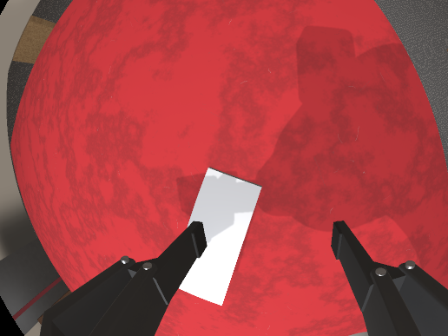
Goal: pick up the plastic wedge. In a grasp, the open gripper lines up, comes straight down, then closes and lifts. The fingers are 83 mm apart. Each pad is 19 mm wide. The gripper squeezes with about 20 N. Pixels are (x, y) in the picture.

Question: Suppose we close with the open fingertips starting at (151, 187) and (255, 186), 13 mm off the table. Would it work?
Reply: No
